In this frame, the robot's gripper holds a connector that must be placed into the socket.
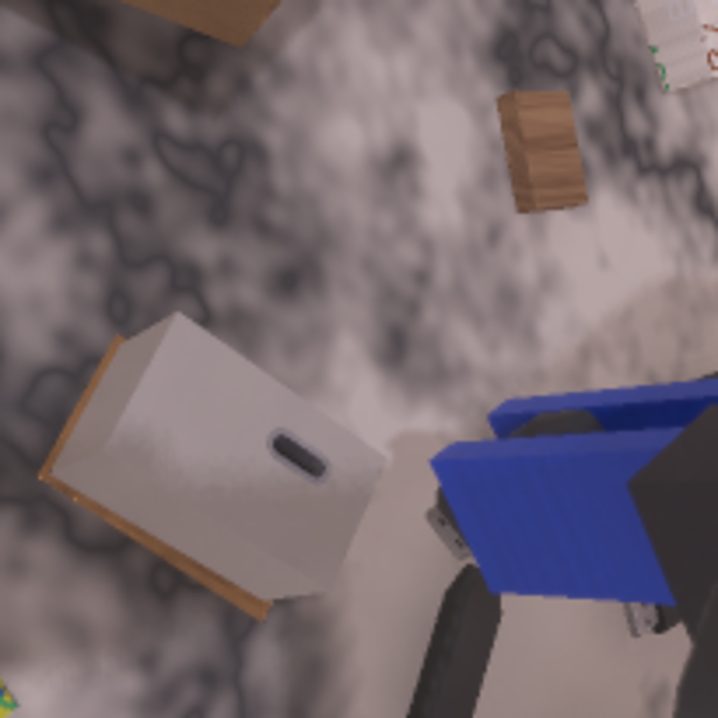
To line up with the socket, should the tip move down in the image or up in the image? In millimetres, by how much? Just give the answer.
up, 14.8 mm
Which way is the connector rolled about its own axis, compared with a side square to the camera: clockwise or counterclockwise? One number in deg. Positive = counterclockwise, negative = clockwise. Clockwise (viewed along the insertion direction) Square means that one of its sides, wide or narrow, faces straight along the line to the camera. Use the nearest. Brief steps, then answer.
Across its tip, its midline runs from (427, 510) to (464, 558)
Square to the camera, that would run from (430, 508) to (462, 560)
So it's rolled about 6° counterclockwise
Answer: 6
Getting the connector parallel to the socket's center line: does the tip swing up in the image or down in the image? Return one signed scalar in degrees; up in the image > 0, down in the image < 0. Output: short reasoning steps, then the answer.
Tip at (446, 534)
10 mm back along its center line: (480, 513)
If it were straight, that would be at (492, 526)
The difference has a component of 15.8 px up in the image
At about 7.82 px/mm, that's 15.8 / 7.82 = 2.0 mm
Its tail end leans asin(2.0 / 10) = 12° that way, so its tip points down in the image
Answer: 12
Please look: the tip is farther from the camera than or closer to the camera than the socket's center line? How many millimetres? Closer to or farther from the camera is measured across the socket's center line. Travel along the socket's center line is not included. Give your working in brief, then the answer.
Tip at (446, 534), socket at (299, 456)
Gap along the axis ≈ 10.2 mm
Pushed straight in, it lands at (403, 542)
Its miss has a component of 80.3 px farther from the camera
Scale that way ≈ 6.1 px/mm
Offset = 80.3 / 6.1 = 13.2 mm
Answer: farther, 13.2 mm
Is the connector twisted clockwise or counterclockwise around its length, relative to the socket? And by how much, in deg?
clockwise, 27°
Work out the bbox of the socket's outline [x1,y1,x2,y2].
[273, 434, 324, 477]
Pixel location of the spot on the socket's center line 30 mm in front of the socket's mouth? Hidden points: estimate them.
(430, 415)
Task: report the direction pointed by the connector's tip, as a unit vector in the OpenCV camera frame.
[-0.44, 0.29, 0.85]
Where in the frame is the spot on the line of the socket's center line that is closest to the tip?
(339, 443)
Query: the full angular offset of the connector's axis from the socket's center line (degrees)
14°
